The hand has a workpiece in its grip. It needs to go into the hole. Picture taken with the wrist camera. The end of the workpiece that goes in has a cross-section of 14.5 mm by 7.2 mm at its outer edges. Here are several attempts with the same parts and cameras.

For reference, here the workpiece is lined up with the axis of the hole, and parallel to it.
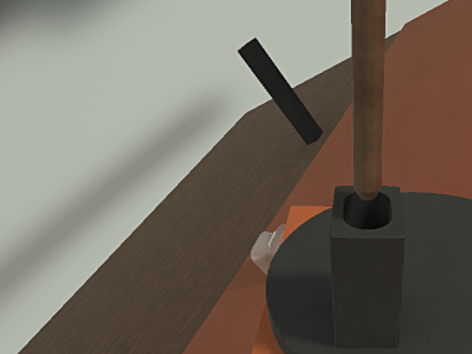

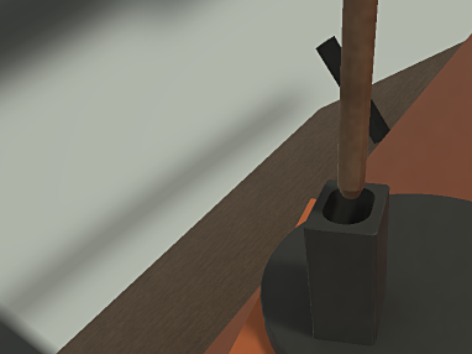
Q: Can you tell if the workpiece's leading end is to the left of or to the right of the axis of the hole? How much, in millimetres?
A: 0 mm
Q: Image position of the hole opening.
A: (349, 204)
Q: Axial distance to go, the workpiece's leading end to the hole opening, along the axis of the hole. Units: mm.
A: 5 mm

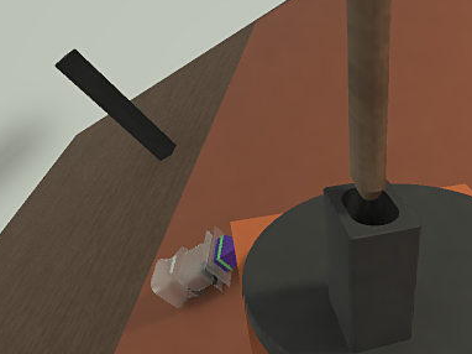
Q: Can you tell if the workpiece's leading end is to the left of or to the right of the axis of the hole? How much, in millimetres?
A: 1 mm left
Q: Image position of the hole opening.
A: (369, 204)
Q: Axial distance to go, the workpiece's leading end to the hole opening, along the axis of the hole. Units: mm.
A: 3 mm

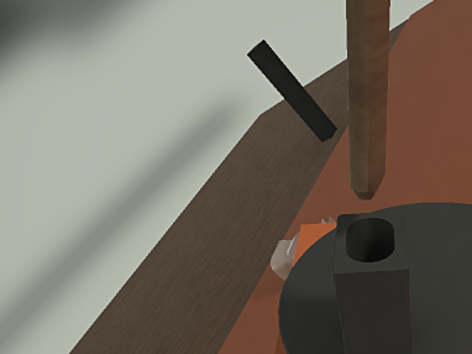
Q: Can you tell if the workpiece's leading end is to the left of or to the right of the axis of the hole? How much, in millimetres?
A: 1 mm right
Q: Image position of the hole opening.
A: (370, 238)
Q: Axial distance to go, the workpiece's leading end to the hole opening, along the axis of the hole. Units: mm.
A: 11 mm

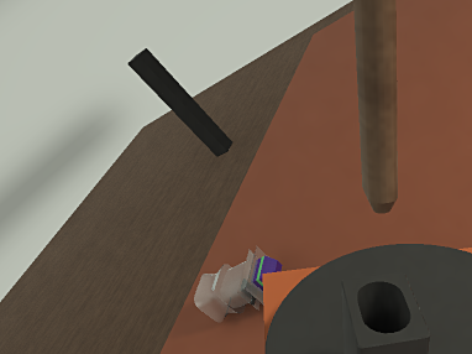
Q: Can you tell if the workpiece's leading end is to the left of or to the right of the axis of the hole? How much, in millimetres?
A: 2 mm left
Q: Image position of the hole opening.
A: (383, 305)
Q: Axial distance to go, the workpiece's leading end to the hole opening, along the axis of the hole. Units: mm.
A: 28 mm

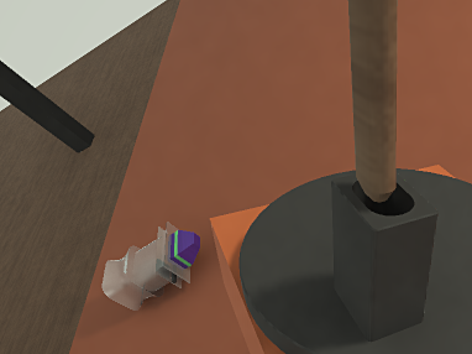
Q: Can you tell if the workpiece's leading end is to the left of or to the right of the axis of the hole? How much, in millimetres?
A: 2 mm left
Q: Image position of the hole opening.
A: (382, 194)
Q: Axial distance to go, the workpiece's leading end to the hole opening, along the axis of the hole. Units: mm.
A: 1 mm

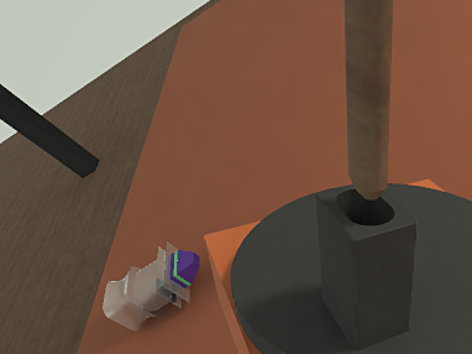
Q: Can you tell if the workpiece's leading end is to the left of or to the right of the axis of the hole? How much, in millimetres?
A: 1 mm right
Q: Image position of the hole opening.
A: (364, 206)
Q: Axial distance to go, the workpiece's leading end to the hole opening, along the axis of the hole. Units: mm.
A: 6 mm

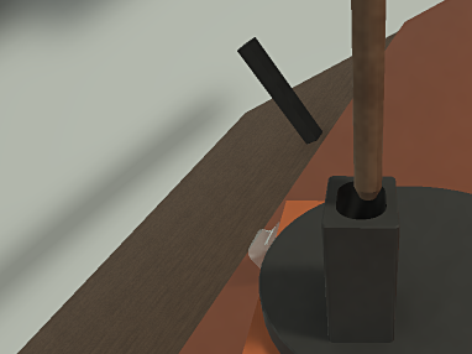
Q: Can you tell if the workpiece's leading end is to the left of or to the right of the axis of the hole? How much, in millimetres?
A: 2 mm right
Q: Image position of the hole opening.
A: (361, 198)
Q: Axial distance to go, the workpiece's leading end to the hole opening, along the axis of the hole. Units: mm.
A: 1 mm
